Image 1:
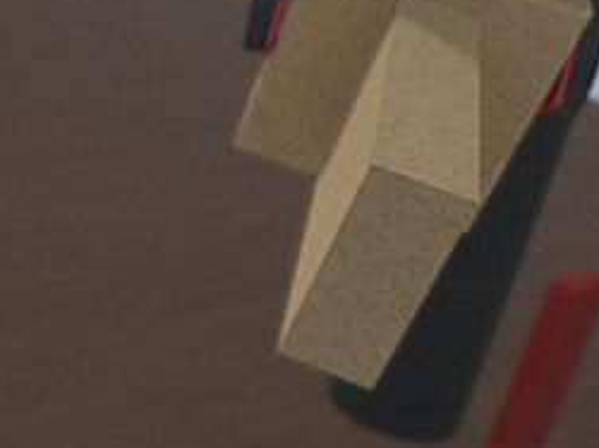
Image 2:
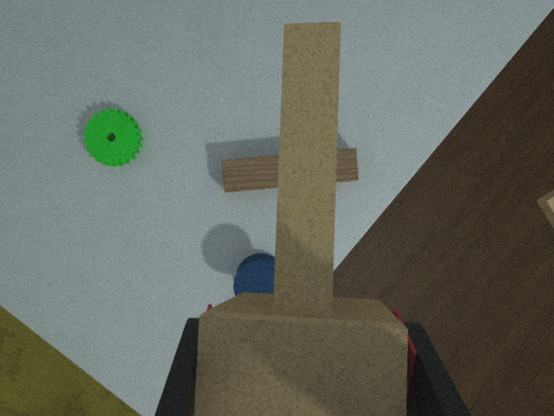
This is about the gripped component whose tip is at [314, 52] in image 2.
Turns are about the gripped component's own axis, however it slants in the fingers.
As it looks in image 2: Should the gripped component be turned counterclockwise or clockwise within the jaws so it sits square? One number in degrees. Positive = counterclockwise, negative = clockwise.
-8
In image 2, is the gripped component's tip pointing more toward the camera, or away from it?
away
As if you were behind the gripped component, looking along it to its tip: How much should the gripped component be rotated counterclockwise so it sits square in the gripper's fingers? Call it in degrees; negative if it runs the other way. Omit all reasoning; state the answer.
-8
